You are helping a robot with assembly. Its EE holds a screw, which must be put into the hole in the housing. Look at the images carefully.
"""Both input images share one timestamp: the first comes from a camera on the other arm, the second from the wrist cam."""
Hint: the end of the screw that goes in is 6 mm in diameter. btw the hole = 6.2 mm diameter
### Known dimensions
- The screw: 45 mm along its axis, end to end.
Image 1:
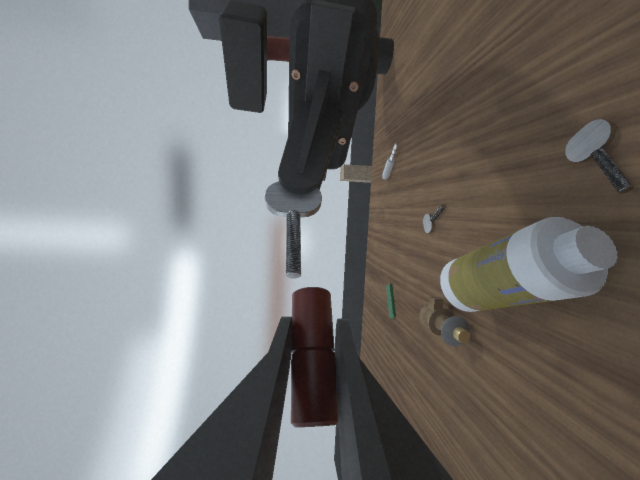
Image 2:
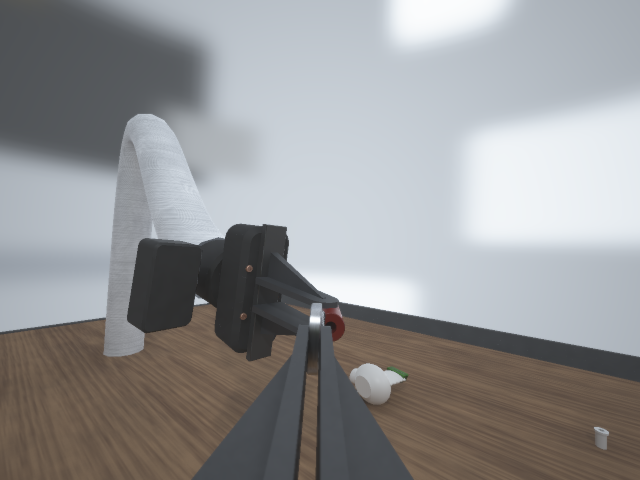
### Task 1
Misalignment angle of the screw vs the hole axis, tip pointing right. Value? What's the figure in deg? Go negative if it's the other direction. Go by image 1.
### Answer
0
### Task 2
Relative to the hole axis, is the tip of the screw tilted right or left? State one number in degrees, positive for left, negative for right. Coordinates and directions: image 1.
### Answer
0
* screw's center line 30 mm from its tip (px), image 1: [293, 210]
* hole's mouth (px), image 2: [330, 327]
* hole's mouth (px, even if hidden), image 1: [311, 294]
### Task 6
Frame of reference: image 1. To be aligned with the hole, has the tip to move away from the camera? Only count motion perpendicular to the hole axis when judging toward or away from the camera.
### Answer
yes
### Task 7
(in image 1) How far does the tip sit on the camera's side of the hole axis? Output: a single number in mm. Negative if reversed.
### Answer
7
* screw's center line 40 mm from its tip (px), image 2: [314, 340]
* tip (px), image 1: [293, 275]
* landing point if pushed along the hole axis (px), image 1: [293, 287]
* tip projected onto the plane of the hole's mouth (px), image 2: [319, 313]
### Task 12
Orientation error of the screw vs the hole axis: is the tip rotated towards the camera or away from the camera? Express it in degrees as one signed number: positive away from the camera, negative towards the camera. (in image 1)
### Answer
3
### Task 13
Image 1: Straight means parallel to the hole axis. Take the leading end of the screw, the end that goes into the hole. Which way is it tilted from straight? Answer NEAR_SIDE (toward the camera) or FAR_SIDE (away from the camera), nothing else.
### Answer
FAR_SIDE
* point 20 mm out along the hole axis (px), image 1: [309, 249]
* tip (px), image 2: [319, 315]
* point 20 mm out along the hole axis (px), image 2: [332, 340]
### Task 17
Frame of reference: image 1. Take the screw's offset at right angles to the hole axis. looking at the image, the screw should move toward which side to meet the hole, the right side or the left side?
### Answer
the right side
